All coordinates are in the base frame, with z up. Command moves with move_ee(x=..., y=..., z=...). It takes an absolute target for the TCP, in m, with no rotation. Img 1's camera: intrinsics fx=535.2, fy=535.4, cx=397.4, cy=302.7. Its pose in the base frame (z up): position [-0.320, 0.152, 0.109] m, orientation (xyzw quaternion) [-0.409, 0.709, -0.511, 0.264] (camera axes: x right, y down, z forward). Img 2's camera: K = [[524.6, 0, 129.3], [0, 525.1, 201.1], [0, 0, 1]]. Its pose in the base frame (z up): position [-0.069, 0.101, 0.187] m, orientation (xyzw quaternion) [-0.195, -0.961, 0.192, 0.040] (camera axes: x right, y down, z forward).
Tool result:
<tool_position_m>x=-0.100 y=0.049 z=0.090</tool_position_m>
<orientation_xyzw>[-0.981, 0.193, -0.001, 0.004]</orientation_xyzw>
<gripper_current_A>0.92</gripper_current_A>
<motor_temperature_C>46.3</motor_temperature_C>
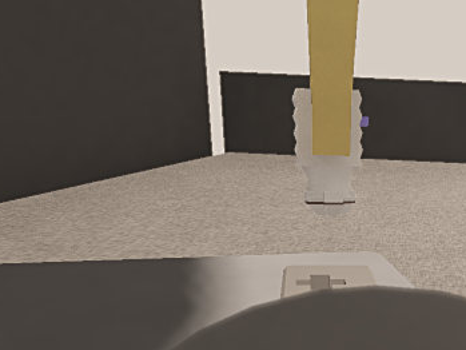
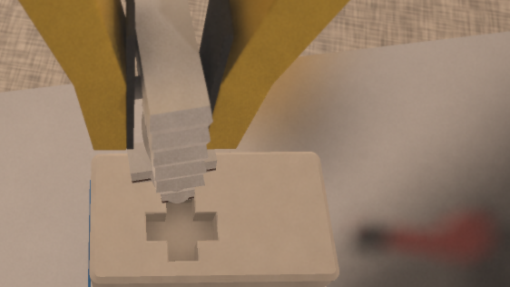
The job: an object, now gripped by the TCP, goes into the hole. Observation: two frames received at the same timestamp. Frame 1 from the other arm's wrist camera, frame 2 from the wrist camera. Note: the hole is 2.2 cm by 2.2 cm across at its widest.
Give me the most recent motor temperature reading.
46.3 C

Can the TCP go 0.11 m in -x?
move_ee(x=-0.210, y=0.049, z=0.090)
